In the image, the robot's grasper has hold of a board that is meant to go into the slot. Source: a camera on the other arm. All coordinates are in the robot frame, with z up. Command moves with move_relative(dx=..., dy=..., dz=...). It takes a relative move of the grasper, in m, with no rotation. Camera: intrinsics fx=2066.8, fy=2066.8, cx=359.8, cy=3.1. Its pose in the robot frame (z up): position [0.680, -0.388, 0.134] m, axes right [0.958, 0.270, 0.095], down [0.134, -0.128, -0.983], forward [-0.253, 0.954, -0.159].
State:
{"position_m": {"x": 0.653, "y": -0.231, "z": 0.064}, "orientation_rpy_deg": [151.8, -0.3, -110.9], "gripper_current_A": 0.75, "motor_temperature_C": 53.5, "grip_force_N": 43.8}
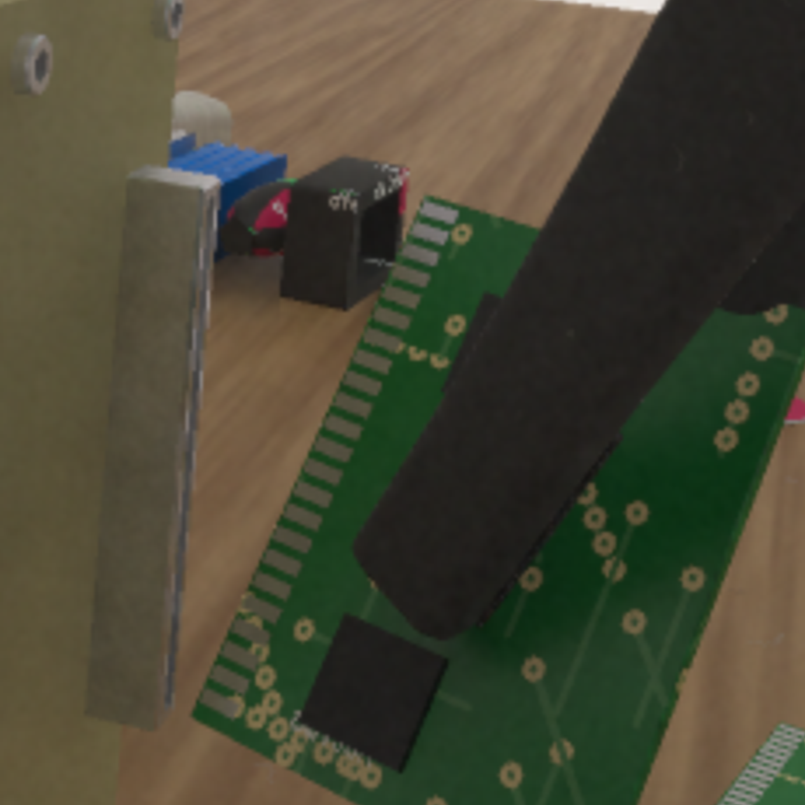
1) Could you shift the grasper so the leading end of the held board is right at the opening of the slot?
move_relative(dx=-0.013, dy=0.004, dz=-0.005)
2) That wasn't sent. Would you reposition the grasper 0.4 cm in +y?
move_relative(dx=0.000, dy=0.004, dz=0.000)
